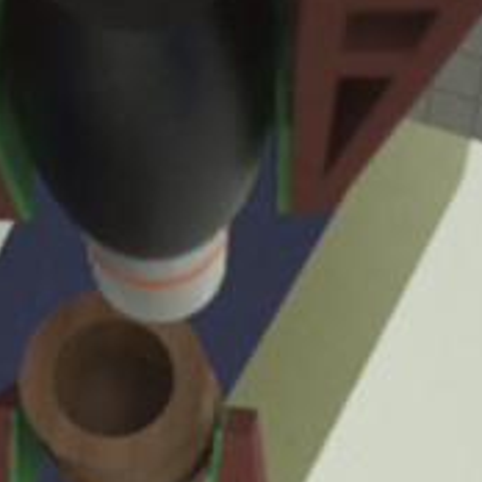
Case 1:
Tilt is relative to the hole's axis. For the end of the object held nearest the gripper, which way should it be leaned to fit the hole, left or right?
left

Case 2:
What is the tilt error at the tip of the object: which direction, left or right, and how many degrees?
Left, 3°

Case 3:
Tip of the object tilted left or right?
Left

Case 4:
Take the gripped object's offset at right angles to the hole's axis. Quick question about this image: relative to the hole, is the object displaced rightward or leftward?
It's displaced rightward.

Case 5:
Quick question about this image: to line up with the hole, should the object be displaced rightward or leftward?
It should be displaced leftward.

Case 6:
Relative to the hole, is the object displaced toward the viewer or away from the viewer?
Away from the viewer

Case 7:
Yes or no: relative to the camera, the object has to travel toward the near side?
Yes
